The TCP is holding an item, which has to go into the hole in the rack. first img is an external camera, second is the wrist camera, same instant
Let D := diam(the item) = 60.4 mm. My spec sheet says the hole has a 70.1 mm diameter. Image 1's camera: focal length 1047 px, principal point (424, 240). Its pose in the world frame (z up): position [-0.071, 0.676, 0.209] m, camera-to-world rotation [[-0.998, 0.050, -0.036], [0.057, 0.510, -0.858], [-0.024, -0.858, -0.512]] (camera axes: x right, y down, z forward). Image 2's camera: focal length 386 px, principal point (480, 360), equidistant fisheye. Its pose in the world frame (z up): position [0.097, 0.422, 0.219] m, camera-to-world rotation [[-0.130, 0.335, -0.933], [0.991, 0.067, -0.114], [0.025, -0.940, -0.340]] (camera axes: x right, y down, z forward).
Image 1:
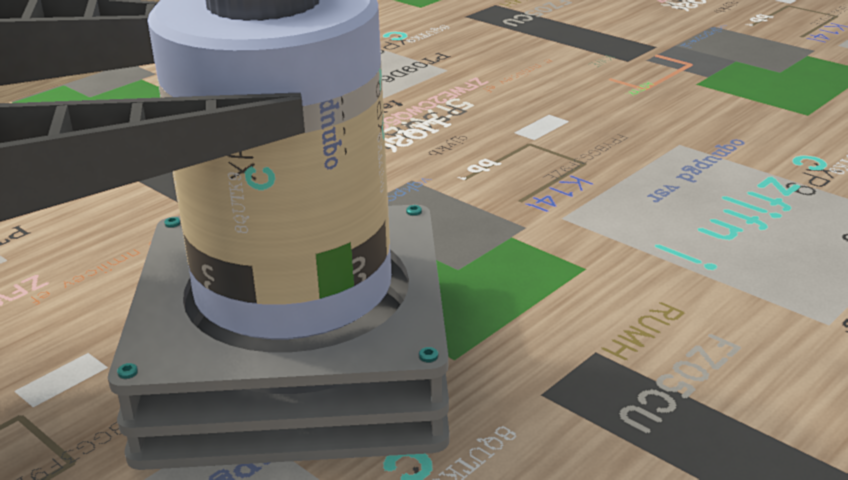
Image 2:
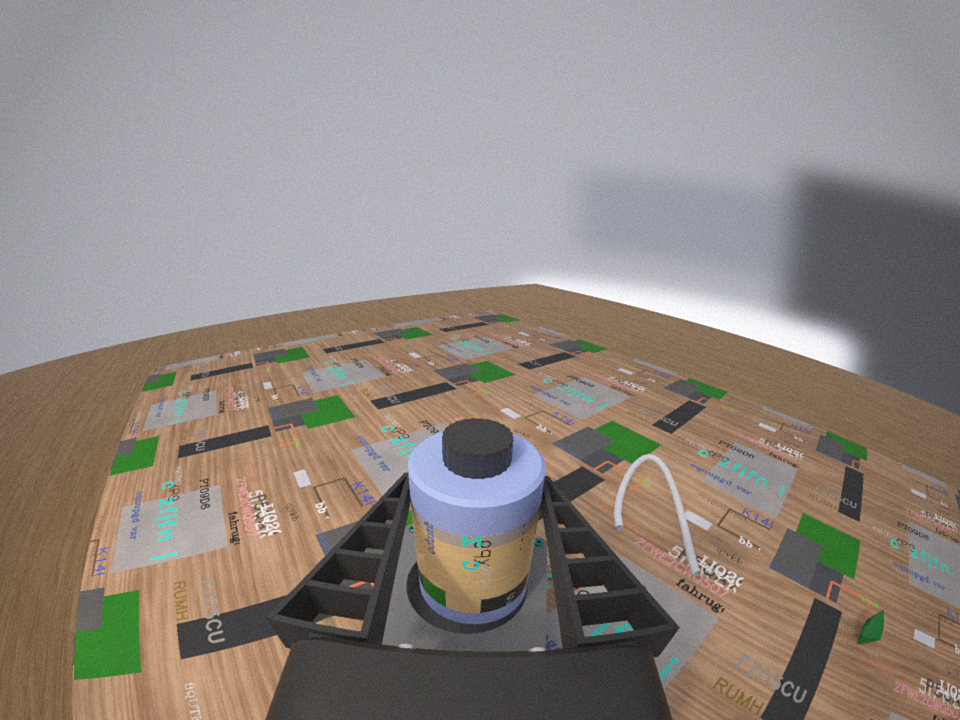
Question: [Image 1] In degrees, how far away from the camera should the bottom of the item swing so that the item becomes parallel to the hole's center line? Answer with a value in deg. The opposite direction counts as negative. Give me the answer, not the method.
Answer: -0.2
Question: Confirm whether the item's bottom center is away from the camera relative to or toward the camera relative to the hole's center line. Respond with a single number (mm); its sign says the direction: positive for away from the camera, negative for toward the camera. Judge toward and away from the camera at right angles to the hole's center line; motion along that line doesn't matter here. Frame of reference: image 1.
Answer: -3.7
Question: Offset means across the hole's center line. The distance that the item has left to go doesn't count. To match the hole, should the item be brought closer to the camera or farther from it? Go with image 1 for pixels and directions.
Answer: Farther
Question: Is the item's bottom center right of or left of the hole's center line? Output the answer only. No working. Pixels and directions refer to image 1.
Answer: Left
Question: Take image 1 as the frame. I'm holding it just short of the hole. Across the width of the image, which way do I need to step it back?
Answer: To the right.
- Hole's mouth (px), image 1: (296, 284)
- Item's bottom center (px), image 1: (293, 284)
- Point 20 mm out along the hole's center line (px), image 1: (291, 229)
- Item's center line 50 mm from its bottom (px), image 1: (278, 137)
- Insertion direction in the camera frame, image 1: [0.02, 0.86, 0.51]
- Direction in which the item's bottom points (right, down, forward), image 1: [0.02, 0.86, 0.52]
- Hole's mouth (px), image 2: (466, 583)
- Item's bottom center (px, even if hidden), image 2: (473, 582)
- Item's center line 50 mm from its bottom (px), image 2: (475, 523)
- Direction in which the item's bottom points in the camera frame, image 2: [-0.03, 0.94, 0.34]
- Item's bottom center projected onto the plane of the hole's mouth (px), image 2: (473, 585)
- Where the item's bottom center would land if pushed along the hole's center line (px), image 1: (294, 291)
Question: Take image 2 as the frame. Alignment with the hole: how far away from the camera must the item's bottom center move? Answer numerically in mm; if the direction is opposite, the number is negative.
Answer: 1.1
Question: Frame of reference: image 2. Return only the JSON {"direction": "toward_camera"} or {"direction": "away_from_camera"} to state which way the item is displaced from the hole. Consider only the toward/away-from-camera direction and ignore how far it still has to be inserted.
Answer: {"direction": "toward_camera"}
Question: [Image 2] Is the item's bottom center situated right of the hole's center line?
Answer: Yes
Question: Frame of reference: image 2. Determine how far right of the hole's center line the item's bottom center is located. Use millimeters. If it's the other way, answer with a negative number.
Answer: 3.7
